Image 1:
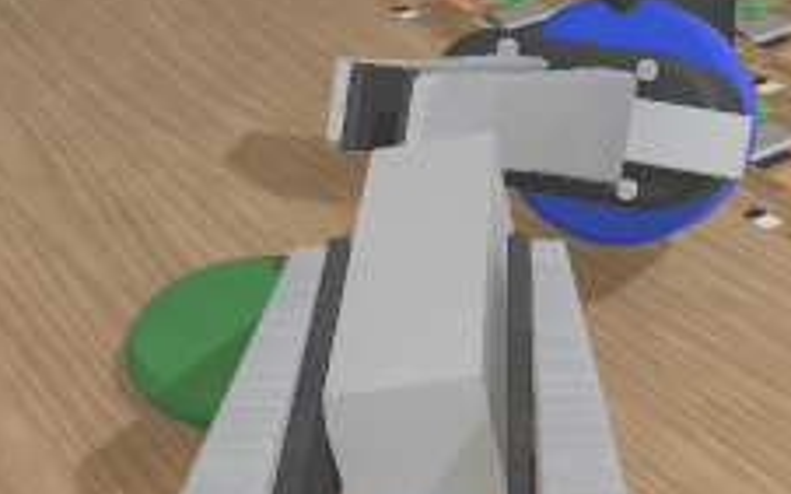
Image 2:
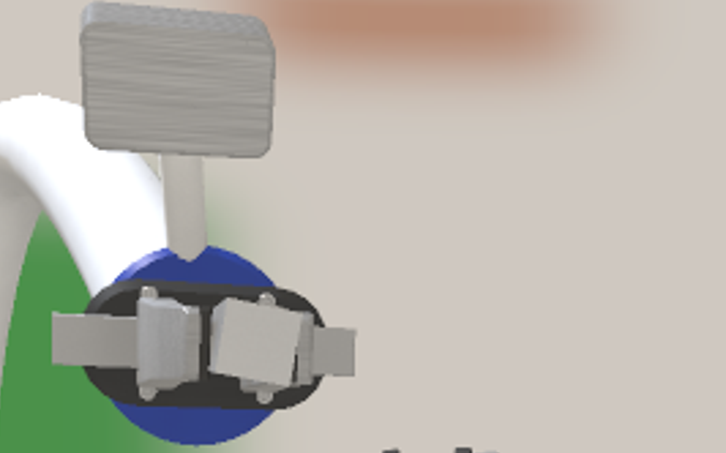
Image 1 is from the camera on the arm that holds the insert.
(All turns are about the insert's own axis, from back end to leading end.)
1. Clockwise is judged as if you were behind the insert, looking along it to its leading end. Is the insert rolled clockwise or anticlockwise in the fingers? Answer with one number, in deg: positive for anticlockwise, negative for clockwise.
8.6
